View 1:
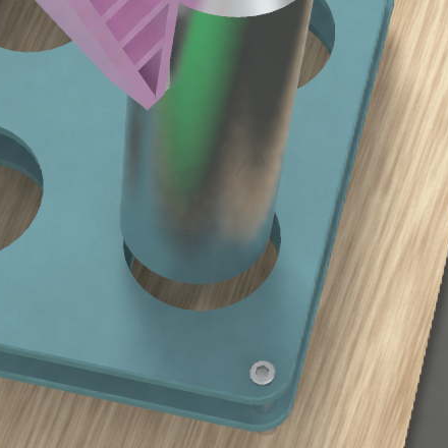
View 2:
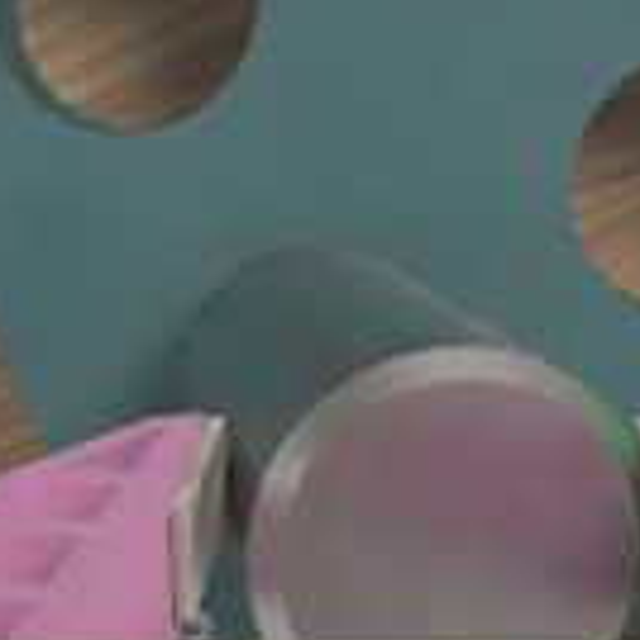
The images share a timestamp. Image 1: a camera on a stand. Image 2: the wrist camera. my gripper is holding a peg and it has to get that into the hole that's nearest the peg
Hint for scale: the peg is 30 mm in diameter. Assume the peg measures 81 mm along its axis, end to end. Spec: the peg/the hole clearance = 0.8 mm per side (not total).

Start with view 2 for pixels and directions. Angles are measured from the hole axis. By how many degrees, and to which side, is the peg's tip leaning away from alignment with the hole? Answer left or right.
11 degrees, left
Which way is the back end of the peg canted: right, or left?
It's canted right.
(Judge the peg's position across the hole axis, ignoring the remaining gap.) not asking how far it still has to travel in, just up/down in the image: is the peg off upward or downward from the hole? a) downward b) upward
b
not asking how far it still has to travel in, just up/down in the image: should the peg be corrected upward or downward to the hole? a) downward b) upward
a
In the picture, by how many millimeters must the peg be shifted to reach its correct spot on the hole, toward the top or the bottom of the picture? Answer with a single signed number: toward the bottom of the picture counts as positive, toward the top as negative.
+1.4 mm
